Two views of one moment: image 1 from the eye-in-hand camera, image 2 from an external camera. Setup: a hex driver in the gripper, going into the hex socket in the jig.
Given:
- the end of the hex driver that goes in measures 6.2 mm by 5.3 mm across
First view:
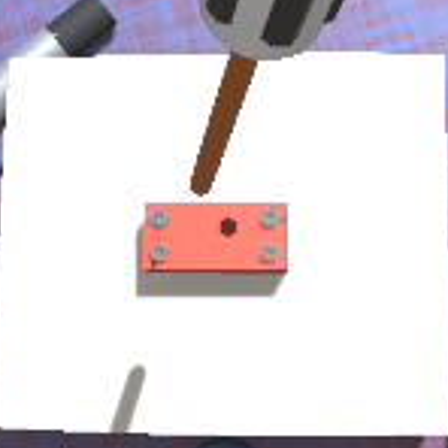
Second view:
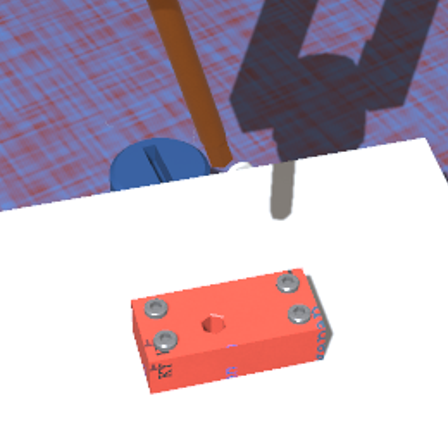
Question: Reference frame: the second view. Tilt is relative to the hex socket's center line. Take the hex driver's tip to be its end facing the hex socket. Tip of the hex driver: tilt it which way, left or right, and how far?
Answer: 11° to the left

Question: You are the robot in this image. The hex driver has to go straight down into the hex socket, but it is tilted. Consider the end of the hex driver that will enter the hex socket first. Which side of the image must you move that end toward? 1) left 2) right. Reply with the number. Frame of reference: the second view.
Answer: 1

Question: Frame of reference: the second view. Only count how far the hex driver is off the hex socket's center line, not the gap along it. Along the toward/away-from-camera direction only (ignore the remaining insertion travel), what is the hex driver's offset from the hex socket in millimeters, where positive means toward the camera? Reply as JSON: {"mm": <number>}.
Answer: {"mm": 2.0}

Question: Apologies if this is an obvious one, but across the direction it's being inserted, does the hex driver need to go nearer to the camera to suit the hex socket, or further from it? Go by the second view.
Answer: further

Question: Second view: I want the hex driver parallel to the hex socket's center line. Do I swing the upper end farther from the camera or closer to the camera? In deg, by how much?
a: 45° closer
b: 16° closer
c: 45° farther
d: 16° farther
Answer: d

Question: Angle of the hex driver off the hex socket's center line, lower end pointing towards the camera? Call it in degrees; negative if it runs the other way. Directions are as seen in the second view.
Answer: -16
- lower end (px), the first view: (199, 186)
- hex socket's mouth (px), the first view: (227, 227)
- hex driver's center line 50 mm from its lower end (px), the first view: (230, 97)
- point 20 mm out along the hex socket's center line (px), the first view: (221, 218)
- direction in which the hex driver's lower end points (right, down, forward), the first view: [-0.24, 0.38, 0.89]
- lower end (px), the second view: (221, 158)
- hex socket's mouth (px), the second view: (213, 323)
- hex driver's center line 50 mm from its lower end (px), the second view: (176, 38)
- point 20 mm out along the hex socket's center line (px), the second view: (212, 270)
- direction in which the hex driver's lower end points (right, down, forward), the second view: [0.14, 0.52, 0.84]
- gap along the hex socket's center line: 60.0 mm
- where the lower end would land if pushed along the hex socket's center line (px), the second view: (222, 329)
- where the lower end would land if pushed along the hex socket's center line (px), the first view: (222, 220)

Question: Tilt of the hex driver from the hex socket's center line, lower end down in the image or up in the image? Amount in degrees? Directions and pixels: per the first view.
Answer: down, 13°
